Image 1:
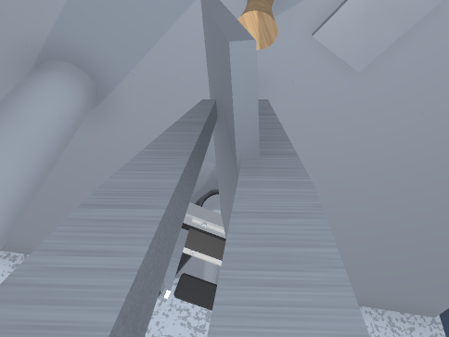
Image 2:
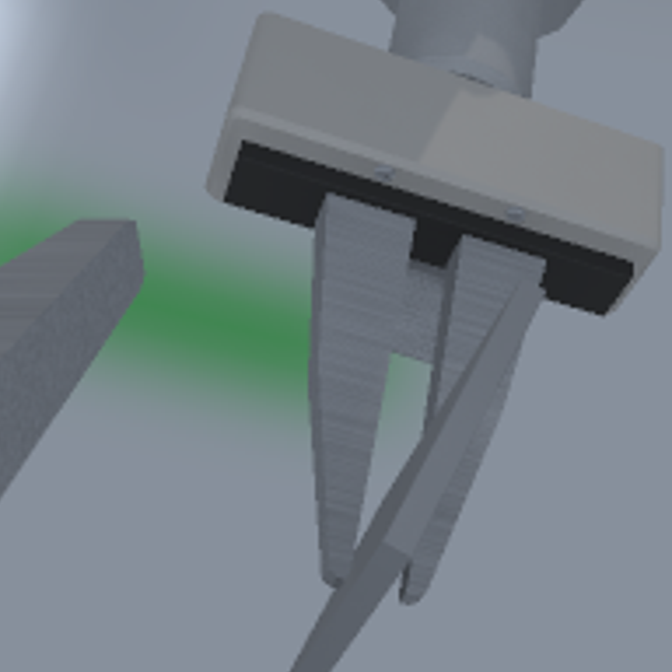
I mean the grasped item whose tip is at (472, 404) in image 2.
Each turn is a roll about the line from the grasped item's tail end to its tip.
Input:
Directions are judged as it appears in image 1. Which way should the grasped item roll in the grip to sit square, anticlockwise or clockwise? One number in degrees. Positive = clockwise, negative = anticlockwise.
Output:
17
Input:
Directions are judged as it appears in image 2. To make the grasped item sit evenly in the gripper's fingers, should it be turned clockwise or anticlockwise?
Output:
anticlockwise
